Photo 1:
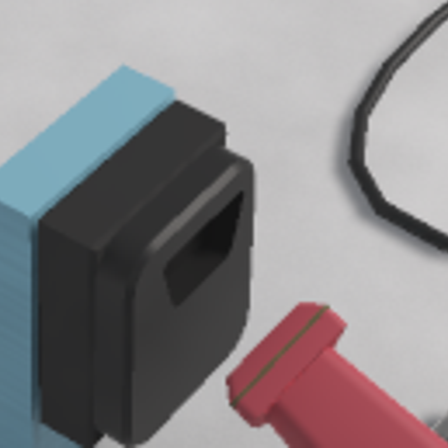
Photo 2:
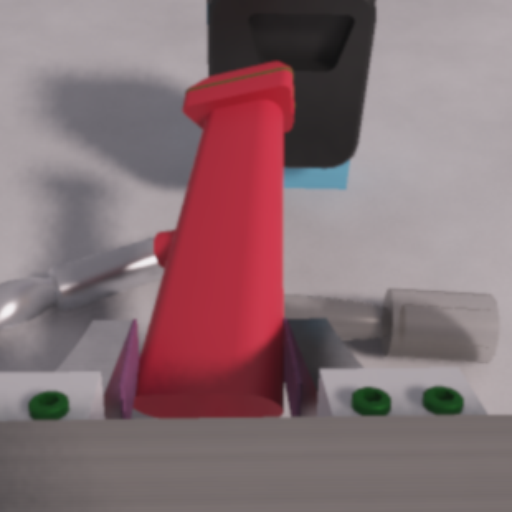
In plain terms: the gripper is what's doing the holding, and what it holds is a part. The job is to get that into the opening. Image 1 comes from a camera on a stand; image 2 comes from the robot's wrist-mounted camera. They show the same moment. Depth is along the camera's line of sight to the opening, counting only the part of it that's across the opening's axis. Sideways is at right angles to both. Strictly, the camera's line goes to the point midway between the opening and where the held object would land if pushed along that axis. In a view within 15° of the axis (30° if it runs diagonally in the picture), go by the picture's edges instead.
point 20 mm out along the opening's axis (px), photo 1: (292, 300)

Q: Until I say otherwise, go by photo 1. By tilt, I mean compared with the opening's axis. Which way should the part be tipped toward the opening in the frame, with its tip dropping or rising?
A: dropping

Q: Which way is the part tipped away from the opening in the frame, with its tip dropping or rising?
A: rising
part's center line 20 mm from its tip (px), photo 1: (342, 427)

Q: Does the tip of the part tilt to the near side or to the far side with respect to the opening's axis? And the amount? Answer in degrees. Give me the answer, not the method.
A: near side, 13°

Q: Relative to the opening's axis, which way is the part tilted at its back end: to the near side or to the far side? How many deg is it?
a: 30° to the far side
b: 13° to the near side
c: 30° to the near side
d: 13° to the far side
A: d
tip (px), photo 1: (261, 346)
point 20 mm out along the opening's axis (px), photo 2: (302, 81)
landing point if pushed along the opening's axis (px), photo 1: (165, 294)

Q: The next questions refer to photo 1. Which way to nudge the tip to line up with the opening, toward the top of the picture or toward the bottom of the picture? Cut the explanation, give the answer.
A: up
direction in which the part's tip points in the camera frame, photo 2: [0.12, -0.88, 0.47]
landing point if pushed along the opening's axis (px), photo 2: (250, 44)

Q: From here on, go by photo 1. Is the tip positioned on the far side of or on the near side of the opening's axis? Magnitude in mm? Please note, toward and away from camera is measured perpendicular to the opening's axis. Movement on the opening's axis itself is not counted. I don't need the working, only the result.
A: near side, 7 mm
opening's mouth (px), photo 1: (203, 253)
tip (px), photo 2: (248, 86)
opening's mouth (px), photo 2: (299, 43)

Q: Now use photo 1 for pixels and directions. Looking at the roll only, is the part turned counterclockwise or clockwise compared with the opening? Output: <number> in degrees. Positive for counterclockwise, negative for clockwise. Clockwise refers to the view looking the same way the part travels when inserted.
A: +22
